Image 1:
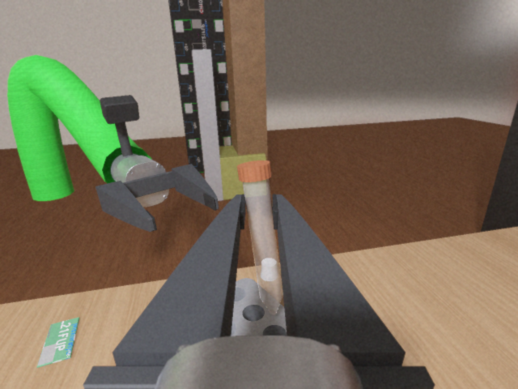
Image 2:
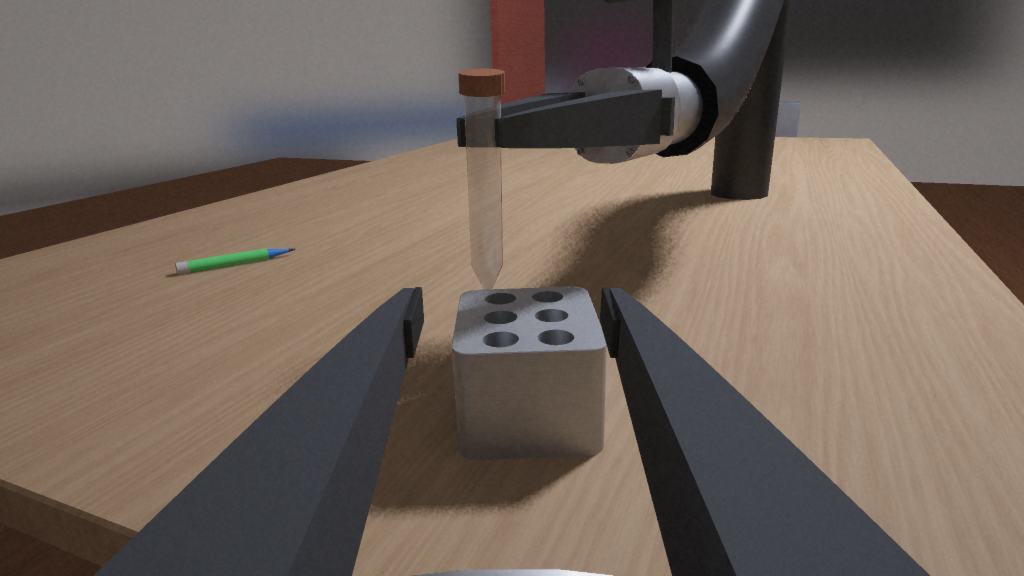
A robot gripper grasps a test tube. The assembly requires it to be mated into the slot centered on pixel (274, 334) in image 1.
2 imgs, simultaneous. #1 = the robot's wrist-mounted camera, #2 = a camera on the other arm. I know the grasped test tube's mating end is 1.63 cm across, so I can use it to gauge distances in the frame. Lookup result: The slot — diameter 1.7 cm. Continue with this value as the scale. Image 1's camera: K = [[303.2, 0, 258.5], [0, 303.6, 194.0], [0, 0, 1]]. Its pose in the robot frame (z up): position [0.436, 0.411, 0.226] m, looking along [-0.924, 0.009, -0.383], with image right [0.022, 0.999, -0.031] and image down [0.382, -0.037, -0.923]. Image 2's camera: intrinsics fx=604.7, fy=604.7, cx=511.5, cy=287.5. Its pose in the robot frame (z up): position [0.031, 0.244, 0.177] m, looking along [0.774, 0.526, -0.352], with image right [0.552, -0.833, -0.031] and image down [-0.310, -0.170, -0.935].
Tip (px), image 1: (273, 312)
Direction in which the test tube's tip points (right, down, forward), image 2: [0.01, 0.88, 0.48]
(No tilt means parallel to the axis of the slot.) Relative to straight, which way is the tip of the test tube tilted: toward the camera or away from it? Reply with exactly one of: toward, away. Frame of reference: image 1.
toward
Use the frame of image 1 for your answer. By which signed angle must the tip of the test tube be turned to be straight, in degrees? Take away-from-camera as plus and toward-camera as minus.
+5°
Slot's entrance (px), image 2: (500, 298)
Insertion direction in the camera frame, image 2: [0.03, 0.94, 0.35]
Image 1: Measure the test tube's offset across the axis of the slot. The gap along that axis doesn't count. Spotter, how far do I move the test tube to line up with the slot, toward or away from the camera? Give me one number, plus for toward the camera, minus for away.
+11 mm
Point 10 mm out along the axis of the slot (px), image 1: (274, 323)
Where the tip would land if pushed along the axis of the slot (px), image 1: (273, 322)
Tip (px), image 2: (487, 289)
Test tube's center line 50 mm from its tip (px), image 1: (265, 249)
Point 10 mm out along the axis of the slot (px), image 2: (499, 281)
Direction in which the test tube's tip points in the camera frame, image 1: [0.13, 0.95, 0.29]
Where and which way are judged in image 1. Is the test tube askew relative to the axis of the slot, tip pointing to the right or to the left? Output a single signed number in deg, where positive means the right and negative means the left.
+6
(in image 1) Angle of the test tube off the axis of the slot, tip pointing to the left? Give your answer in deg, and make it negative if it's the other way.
-6
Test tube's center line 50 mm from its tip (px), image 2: (485, 198)
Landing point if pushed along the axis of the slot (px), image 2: (488, 305)
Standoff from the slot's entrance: 0.9 cm
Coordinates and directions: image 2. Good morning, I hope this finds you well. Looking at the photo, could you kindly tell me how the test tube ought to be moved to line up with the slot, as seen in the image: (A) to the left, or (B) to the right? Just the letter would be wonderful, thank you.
B
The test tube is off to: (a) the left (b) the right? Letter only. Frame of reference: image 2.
a
